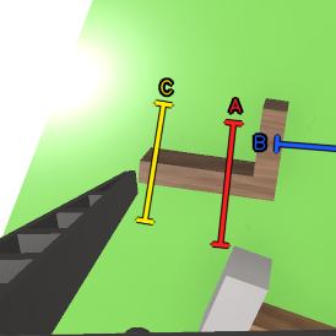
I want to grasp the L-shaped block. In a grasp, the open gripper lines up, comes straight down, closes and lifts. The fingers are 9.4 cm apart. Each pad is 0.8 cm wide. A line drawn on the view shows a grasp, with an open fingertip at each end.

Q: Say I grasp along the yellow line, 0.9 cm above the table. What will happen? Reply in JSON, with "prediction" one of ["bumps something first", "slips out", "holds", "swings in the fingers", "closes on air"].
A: {"prediction": "holds"}
